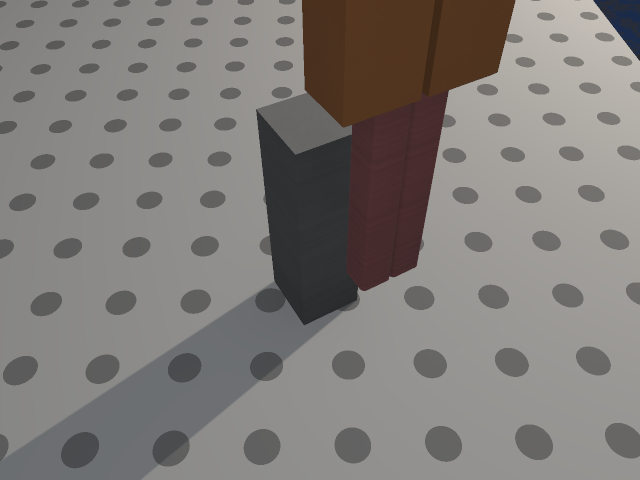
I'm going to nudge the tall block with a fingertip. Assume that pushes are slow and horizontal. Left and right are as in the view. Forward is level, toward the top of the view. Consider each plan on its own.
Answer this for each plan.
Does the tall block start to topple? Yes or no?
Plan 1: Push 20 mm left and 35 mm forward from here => Yes
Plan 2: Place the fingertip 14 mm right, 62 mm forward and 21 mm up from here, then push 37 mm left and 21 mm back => Yes
